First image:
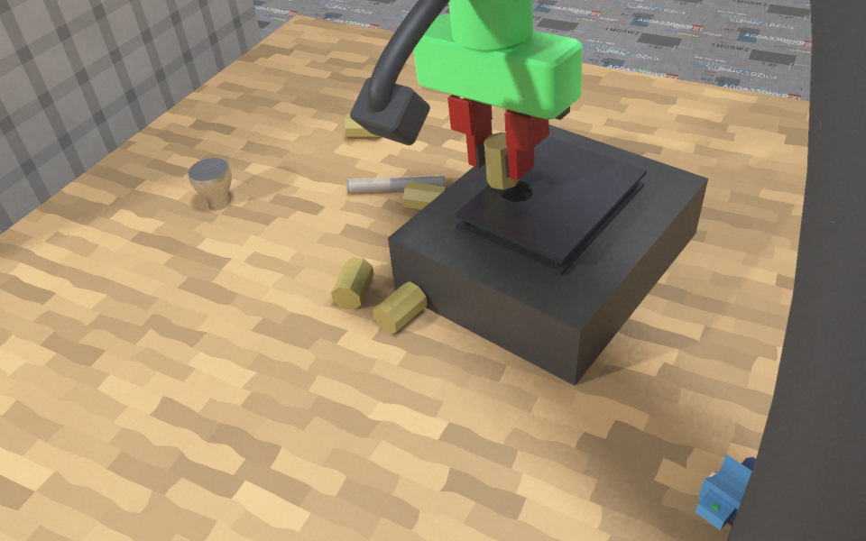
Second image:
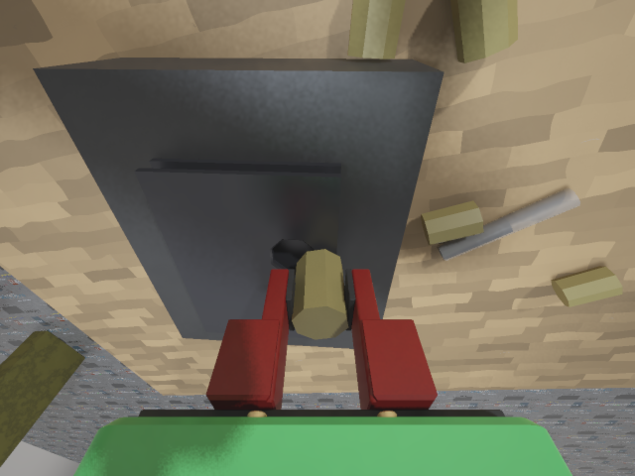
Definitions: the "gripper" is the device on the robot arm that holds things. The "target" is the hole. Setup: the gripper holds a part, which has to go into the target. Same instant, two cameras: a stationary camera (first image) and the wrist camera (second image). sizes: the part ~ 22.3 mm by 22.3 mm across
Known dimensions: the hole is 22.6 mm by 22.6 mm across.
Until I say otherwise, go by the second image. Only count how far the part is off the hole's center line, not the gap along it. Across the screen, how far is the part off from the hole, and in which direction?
14.0 mm to the right
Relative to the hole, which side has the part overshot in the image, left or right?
Right
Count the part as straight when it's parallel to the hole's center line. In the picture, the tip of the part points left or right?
left
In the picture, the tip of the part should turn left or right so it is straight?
right
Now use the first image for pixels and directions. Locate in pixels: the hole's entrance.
x=516, y=191
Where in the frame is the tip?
x=503, y=180
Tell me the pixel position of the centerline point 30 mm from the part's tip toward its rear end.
x=501, y=145
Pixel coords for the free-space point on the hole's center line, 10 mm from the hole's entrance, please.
x=517, y=180
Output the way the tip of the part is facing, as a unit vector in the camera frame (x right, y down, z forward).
[0.11, 0.76, 0.64]
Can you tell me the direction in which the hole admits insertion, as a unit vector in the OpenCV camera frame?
[0.06, 0.73, 0.68]
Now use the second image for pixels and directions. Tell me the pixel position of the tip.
x=319, y=266
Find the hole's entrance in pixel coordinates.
x=293, y=258
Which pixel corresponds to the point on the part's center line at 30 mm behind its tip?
x=320, y=316
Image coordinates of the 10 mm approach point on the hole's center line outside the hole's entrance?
x=290, y=272
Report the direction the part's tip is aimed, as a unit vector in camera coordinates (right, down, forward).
[0.00, -0.62, 0.79]
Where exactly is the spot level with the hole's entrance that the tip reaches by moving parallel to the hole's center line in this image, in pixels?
x=320, y=263
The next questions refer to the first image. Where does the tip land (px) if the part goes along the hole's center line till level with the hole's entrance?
x=503, y=183
